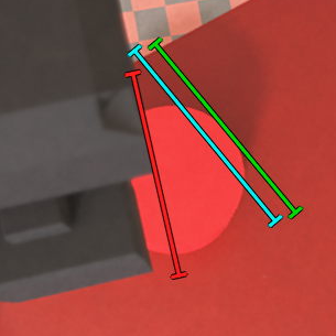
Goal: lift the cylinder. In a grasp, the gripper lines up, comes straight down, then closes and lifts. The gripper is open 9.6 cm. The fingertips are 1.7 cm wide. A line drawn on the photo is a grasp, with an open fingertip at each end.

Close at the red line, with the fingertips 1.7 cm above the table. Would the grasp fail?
No.
